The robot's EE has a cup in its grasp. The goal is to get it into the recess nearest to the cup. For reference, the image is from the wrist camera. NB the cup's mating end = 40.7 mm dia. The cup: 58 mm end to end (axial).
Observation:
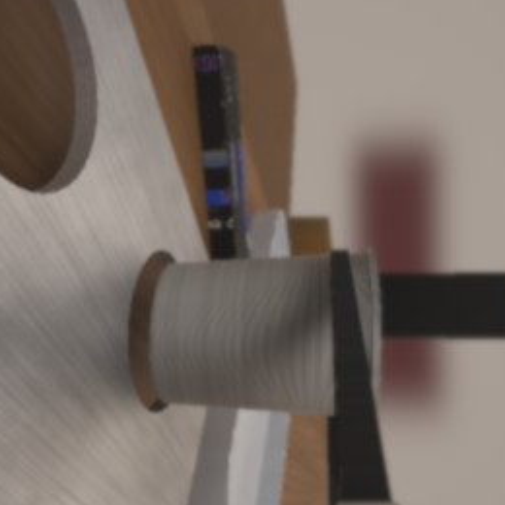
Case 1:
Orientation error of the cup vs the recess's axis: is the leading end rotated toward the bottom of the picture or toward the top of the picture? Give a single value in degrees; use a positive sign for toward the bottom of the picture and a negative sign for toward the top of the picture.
0

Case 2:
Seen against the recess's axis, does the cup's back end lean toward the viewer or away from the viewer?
Away
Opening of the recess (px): (163, 329)
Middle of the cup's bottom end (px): (171, 332)
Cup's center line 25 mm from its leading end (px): (256, 332)
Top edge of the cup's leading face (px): (174, 263)
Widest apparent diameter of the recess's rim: 163 px
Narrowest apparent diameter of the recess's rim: 61 px
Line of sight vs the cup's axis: 75 deg
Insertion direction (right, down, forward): [-0.99, 0.01, 0.12]
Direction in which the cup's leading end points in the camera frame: [-1.00, 0.00, 0.03]
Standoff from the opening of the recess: 2.1 mm
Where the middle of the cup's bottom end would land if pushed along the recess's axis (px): (164, 332)
